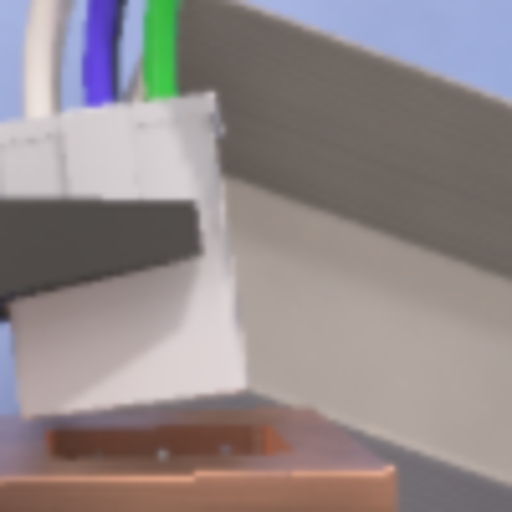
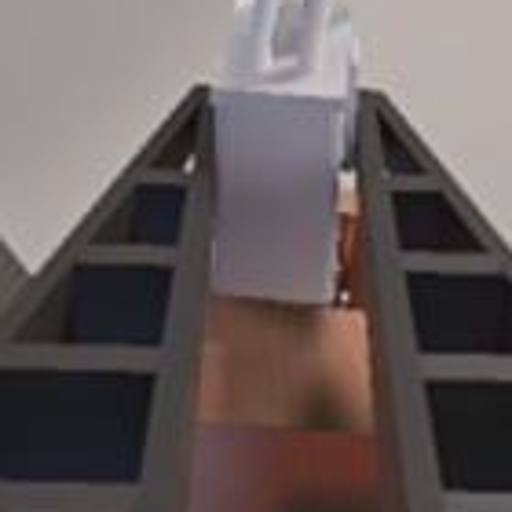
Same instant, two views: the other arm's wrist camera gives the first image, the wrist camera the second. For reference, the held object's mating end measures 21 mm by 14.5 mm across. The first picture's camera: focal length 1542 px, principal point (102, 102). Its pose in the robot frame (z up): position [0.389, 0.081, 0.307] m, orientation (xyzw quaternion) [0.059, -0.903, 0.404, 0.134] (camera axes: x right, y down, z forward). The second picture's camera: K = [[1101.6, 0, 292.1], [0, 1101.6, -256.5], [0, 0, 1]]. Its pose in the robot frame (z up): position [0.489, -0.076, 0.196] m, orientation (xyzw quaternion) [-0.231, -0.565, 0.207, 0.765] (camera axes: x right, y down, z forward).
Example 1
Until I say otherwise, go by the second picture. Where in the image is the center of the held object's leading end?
(279, 241)
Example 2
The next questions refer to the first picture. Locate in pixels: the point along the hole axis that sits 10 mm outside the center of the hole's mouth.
(164, 331)
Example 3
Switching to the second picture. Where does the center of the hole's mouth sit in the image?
(317, 254)
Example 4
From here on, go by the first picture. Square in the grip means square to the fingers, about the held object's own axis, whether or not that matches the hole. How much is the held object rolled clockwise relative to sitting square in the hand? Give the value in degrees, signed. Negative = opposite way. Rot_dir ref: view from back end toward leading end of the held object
+5
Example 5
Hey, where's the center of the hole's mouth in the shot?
(165, 440)
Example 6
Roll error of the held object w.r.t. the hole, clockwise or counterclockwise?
Clockwise
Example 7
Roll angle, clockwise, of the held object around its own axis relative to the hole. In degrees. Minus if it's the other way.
+11
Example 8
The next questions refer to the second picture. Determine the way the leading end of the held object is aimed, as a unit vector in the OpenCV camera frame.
[-0.03, 0.97, 0.23]
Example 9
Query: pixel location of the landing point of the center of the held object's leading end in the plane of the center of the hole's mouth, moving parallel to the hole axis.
(276, 258)
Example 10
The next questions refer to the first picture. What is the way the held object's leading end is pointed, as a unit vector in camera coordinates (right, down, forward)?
[0.12, 0.97, -0.19]
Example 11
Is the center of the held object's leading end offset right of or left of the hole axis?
Left
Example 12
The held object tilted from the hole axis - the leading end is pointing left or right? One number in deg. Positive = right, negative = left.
+7
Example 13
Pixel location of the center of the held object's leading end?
(139, 405)
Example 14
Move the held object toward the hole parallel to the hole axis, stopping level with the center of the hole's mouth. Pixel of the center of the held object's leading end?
(139, 430)
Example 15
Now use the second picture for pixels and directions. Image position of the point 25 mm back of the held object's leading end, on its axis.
(286, 63)
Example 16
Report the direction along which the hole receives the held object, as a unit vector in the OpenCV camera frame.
[-0.19, 0.97, 0.12]
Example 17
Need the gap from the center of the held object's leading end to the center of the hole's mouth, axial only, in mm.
2.3 mm
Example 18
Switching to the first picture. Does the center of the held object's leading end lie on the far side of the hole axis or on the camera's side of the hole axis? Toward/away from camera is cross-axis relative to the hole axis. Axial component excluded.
Far side
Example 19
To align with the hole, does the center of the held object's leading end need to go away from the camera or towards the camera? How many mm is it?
Towards, 5.4 mm
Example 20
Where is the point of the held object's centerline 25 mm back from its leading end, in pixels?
(107, 149)
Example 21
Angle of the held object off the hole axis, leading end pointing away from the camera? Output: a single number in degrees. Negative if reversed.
-9
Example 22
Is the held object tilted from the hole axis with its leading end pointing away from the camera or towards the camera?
Towards
